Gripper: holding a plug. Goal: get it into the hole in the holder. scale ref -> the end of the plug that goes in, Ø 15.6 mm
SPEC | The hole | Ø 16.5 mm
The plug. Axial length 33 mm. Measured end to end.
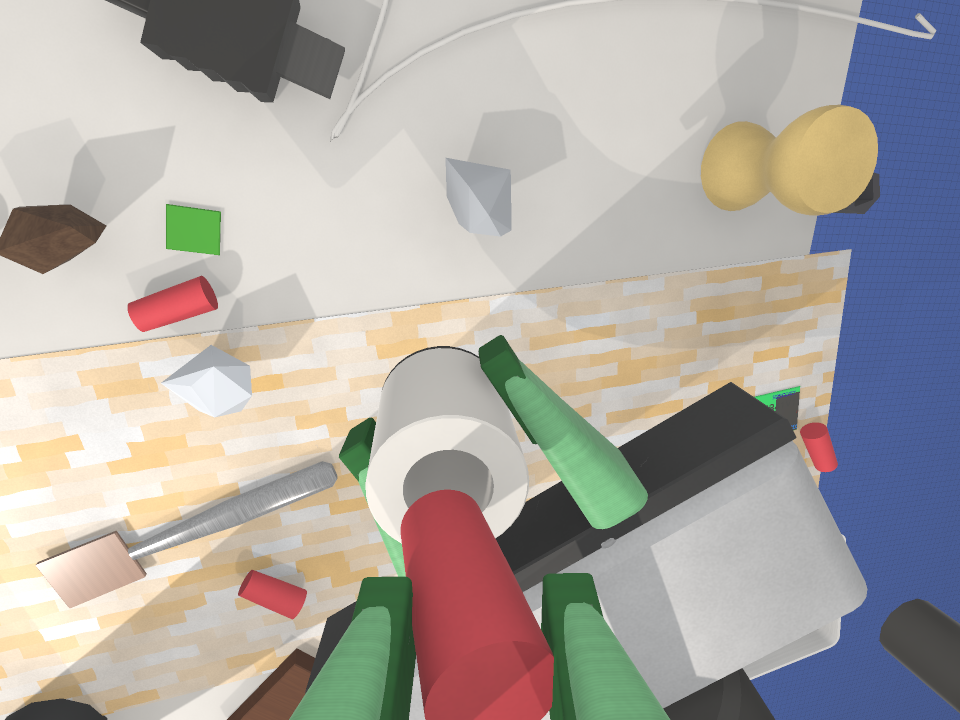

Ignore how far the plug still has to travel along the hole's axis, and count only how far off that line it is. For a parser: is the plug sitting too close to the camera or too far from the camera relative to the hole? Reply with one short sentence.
It is too far from the camera.

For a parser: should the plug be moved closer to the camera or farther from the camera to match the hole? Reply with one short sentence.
It should be moved closer to the camera.

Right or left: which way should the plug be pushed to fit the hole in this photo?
It should be pushed to the right.

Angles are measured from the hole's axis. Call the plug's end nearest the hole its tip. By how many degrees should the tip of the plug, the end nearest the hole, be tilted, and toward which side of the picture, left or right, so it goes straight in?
9.0° to the right

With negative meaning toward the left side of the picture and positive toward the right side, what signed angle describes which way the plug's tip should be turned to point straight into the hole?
+9.0°
